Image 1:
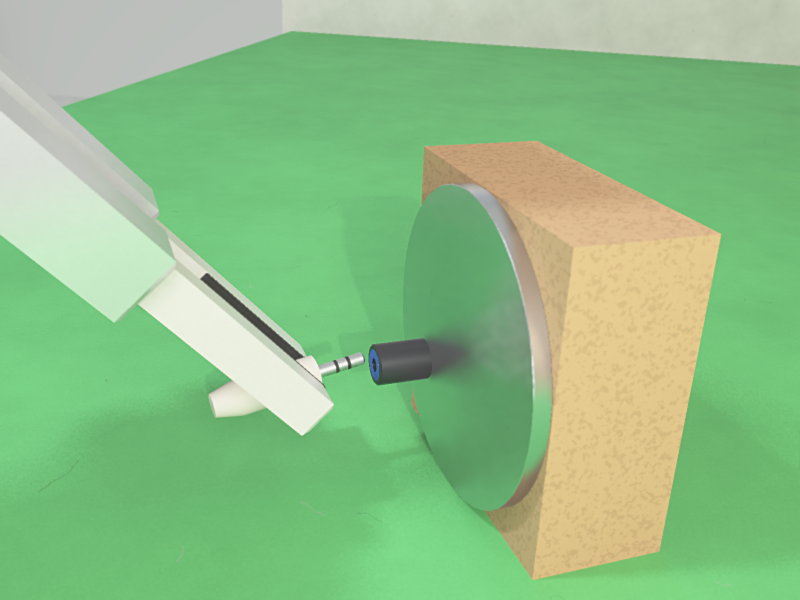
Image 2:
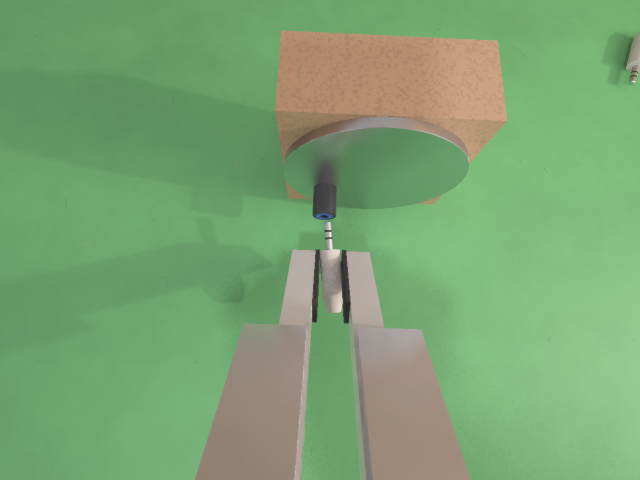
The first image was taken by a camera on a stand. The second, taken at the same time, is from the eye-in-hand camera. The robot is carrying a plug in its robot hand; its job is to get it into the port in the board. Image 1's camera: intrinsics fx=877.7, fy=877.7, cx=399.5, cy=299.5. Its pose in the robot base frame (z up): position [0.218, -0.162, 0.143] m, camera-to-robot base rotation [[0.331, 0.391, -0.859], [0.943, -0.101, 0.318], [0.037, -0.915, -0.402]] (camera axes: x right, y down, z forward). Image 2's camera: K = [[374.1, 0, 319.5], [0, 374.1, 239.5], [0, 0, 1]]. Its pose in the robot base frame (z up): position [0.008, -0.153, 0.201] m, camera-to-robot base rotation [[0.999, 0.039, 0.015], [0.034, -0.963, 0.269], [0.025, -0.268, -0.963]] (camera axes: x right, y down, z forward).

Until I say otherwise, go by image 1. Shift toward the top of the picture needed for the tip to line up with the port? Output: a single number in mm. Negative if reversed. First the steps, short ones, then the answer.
Tip at [363, 357], port at [374, 364]
Gap along the axis ≈ 3.8 mm
Pushed straight in, it lands at [376, 356]
Its miss has a component of 8.5 px toward the top of the picture
Scale that way ≈ 3.61 px/mm
Offset = 8.5 / 3.61 = 2.4 mm
So: -2.4
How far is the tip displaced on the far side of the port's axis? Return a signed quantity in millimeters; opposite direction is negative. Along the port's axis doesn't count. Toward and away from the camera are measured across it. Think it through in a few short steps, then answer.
Image 1: tip at [363, 357], port at [374, 364]
Image 2: tip at [327, 221], port at [324, 216]
Let g be the gap along the axis, d the offset away from image 1's camera, and s the offset downward in image 1
s ≈ -2.4 mm
In image 1 it looks 2.8 mm out along the axis: 0.96 g + 0.28 d = 2.8
In image 2 it looks 1.5 mm across the axis (right is positive): -0.89 d + 0.46 s = 1.5
Solving: g = 3.8 mm, d = -2.9 mm
So: -2.9
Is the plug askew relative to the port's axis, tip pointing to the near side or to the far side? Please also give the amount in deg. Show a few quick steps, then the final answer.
Tip at [363, 357]
30 mm back along its center line: [258, 391]
If it were straight, that would be at [254, 371]
The difference has a component of 0.5 px to the near side
At about 0.58 px/mm, that's 0.5 / 0.58 = 0.9 mm
Its rear end leans asin(0.9 / 30) = 2° that way, so its tip points to the far side
So: far side, 2 degrees
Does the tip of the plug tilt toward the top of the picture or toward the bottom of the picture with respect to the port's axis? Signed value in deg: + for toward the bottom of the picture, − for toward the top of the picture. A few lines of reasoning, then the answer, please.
Tip at [363, 357]
30 mm back along its center line: [258, 391]
If it were straight, that would be at [254, 371]
The difference has a component of 19.7 px toward the bottom of the picture
At about 3.81 px/mm, that's 19.7 / 3.81 = 5.2 mm
Its rear end leans asin(5.2 / 30) = 10° that way, so its tip points toward the top of the picture
So: -10
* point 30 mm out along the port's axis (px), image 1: [267, 378]
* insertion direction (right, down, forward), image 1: [0.94, -0.10, 0.32]
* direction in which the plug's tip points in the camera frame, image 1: [0.90, -0.27, 0.35]
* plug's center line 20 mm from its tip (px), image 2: [330, 263]
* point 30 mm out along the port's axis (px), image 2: [322, 277]
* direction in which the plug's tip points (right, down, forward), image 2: [-0.07, -0.99, 0.13]
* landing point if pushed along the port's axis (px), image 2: [327, 214]
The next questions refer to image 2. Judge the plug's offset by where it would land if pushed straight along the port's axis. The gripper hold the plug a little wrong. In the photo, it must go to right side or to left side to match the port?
Left side
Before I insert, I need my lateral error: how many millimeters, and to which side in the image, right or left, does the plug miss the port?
1.5 mm, right
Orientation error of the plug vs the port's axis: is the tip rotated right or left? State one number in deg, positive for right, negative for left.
-6
